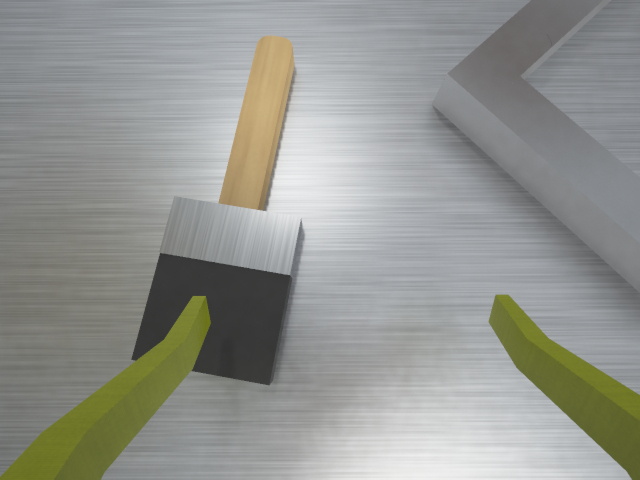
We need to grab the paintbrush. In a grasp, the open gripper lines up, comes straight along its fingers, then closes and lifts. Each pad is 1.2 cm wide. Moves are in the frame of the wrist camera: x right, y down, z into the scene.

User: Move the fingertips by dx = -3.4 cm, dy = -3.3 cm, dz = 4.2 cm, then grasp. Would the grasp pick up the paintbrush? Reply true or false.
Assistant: true

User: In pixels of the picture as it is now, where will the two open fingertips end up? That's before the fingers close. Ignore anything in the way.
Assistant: (161, 219) and (374, 218)

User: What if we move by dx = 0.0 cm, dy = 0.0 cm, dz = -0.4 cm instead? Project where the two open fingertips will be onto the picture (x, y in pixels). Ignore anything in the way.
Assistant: (204, 312) and (498, 311)

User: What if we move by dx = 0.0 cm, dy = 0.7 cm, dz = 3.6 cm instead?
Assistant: (233, 310) and (453, 309)

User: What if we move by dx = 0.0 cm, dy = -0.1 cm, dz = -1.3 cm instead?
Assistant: (195, 315) and (512, 314)

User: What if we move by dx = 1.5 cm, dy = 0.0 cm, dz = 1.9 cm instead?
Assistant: (261, 300) and (508, 299)
